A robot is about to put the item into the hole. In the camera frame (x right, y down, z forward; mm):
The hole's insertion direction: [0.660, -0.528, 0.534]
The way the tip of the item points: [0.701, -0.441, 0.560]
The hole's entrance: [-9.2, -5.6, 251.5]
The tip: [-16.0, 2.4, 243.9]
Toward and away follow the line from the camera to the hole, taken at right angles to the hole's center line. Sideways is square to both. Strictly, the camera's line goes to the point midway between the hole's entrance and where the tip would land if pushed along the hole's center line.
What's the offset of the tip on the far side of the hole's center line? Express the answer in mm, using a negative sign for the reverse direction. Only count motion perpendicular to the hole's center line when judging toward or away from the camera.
-1
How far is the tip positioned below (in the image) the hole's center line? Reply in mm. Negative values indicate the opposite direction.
2
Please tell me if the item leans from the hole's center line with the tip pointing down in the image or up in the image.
down
